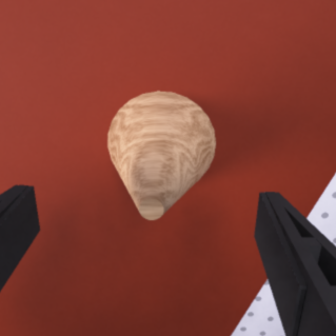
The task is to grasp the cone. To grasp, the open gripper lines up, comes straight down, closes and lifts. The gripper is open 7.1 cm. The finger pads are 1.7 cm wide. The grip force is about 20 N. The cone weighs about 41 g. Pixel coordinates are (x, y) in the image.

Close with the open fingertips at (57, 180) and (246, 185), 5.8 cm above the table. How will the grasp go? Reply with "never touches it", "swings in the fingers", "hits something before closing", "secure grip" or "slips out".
secure grip
